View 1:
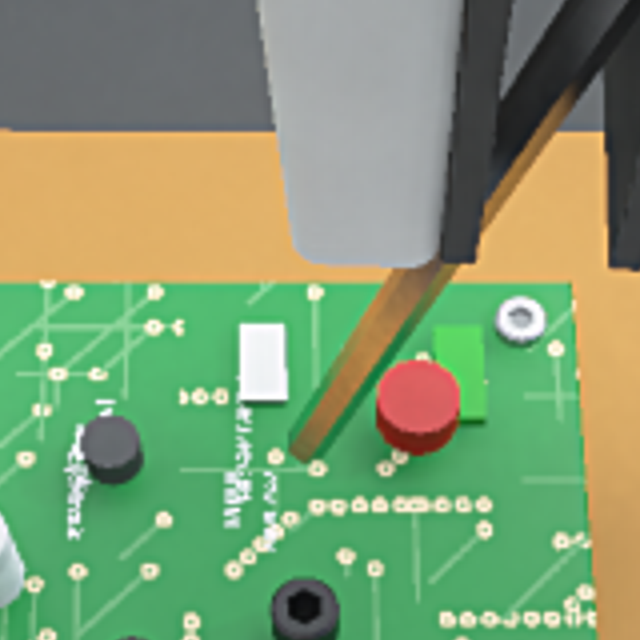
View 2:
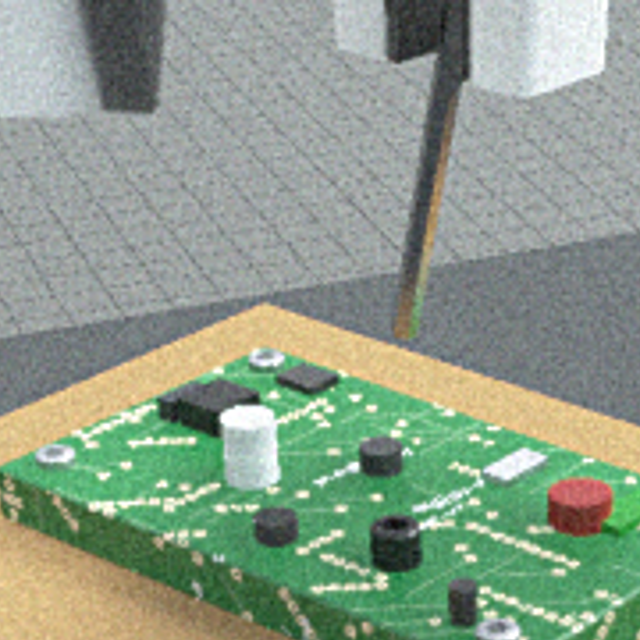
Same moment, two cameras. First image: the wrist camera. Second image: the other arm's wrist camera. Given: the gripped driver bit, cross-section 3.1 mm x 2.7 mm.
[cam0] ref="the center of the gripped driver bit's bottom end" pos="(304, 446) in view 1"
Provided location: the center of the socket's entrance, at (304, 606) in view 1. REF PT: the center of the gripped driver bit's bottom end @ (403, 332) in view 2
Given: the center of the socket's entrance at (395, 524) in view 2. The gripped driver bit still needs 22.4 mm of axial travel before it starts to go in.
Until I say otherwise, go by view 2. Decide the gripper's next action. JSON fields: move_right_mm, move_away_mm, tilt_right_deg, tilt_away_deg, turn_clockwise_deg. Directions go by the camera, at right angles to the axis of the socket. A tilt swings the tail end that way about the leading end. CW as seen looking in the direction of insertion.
{"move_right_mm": -1.8, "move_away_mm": -1.2, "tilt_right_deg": -10, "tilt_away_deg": 16, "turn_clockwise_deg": -3}
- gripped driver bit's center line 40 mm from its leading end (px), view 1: (548, 87)
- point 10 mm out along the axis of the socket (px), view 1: (302, 552)
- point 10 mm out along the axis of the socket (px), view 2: (391, 443)
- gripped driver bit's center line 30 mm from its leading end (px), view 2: (445, 88)
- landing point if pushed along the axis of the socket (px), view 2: (410, 519)
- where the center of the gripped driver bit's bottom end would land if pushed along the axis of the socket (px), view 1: (310, 584)

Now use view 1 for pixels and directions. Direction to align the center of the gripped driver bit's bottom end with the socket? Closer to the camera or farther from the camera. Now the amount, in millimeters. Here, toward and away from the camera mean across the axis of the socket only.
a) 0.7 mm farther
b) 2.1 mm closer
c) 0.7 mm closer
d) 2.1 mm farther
b

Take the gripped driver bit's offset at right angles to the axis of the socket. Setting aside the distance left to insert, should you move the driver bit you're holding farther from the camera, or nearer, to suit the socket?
Nearer
